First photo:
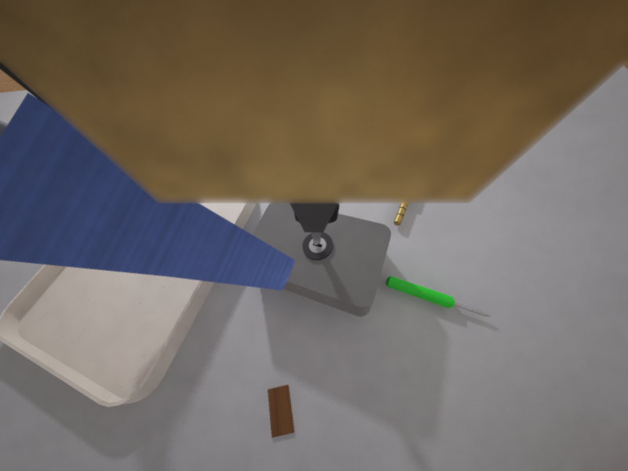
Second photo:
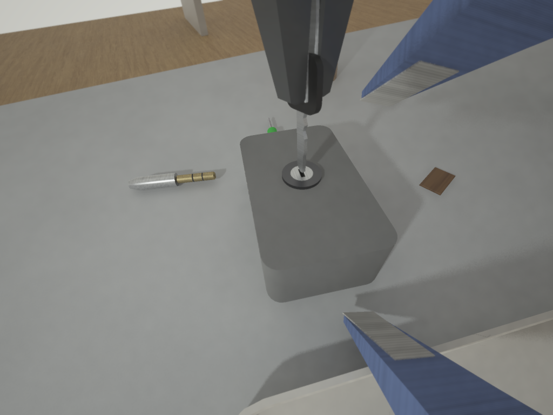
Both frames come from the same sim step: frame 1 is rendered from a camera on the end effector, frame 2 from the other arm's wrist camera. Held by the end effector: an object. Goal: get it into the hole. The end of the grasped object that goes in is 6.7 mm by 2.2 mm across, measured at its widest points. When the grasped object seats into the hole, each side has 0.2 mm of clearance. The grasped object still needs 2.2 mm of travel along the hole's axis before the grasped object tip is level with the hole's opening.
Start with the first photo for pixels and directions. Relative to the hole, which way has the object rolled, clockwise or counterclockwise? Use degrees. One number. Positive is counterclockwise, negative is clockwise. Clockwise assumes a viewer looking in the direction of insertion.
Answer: +21
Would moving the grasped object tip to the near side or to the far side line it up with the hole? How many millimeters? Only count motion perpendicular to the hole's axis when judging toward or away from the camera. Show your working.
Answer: The first photo: tip at (315, 243), hole at (317, 244)
The second photo: tip at (302, 171), hole at (301, 172)
Let g be the gap along the axis, d the offset away from the first photo's camera, and s the offset to the right in the first photo
s ≈ -1.0 mm
In the first photo it looks 1.5 mm out along the axis: 0.46 g + 0.89 d + 0.01 s = 1.5
In the second photo it looks 1.0 mm out along the axis: 0.75 g - 0.54 d + 0.39 s = 1.0
Solving: g = 2.2 mm, d = 0.5 mm
Answer: 0.5 mm to the near side
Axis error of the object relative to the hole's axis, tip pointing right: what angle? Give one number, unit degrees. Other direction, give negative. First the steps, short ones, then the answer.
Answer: Tip at (315, 243)
10 mm back along its center line: (315, 237)
If it were straight, that would be at (313, 236)
The difference has a component of 1.9 px right
At about 1.45 px/mm, that's 1.9 / 1.45 = 1.3 mm
Its tail end leans asin(1.3 / 10) = 7° that way, so its tip points left
Answer: -7
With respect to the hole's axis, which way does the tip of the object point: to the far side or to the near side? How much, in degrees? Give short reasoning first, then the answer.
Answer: If it were straight, the object would be seen about 28° from end-on
It's seen about 23° from end-on
Its tail end leans 28 - 23 = 5° to the near side, so its tip points to the far side
Answer: 5° to the far side
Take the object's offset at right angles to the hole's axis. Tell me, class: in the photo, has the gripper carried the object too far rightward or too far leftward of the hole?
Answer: It has carried it too far leftward.
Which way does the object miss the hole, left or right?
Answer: left
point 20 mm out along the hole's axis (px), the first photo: (313, 231)
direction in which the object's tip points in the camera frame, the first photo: [0.00, 0.42, 0.91]
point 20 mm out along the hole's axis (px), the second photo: (303, 143)
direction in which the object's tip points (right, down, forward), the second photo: [0.08, 0.77, 0.63]
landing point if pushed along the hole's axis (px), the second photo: (302, 174)
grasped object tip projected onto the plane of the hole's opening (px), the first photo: (316, 244)
